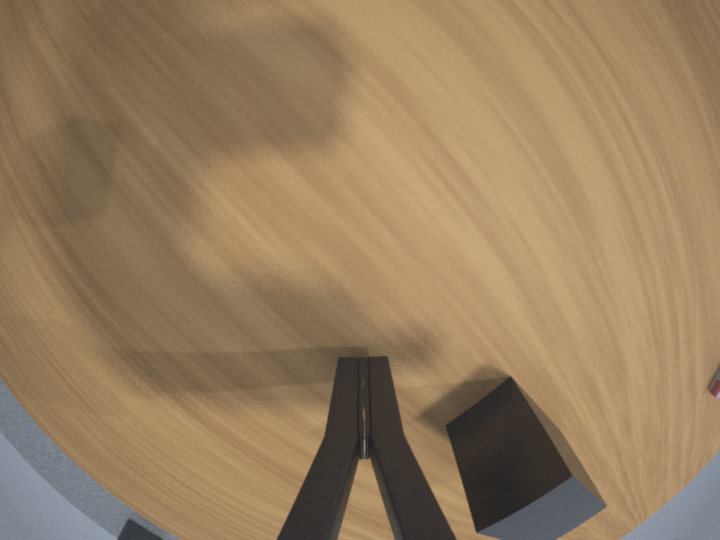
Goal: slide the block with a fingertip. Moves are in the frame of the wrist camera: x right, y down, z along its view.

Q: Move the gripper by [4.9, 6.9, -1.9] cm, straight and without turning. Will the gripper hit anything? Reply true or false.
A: true
